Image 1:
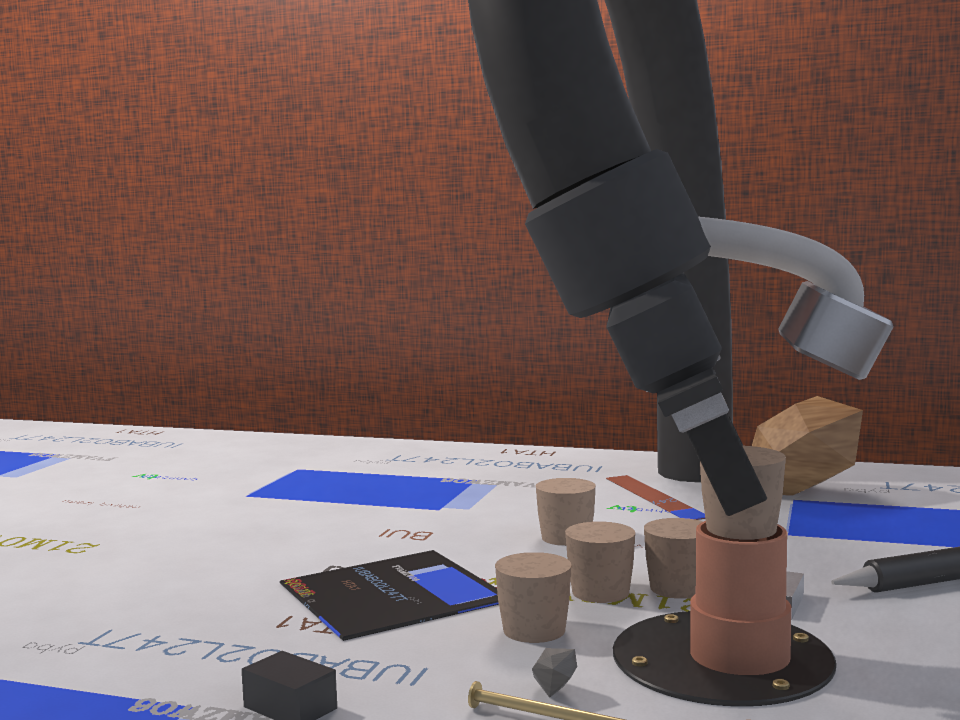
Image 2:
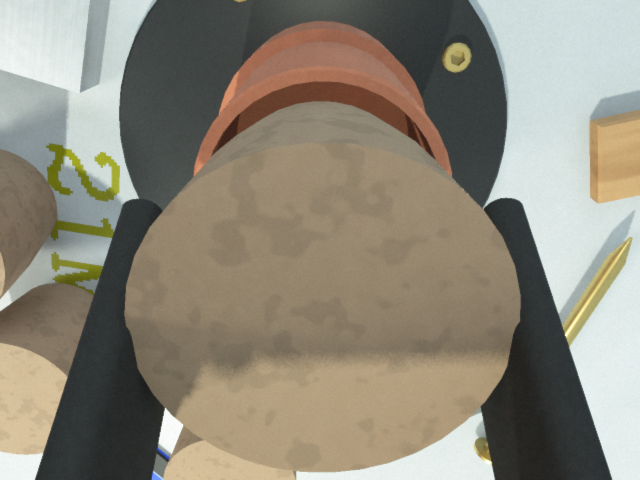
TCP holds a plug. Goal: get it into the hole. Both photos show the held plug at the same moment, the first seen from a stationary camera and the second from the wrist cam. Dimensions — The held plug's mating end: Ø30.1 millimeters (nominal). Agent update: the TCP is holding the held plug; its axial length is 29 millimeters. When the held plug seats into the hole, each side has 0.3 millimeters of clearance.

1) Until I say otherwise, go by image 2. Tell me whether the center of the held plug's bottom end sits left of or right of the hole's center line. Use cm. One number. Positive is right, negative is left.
0.0
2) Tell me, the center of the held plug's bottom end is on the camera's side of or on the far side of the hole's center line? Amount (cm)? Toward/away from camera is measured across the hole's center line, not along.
0.0 cm
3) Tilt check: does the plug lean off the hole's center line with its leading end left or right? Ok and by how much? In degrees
0 deg
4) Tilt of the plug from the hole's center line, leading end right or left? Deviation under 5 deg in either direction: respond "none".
none
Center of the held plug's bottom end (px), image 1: (741, 528)
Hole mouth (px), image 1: (741, 529)
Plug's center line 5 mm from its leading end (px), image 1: (741, 516)
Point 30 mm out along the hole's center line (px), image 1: (742, 453)
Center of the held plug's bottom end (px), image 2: (320, 202)
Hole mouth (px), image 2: (322, 202)
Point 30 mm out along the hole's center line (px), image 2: (322, 340)
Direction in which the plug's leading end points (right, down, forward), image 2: [0.00, -0.44, 0.90]
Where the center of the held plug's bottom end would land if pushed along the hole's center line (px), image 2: (320, 201)
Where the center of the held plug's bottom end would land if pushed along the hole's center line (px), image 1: (741, 529)
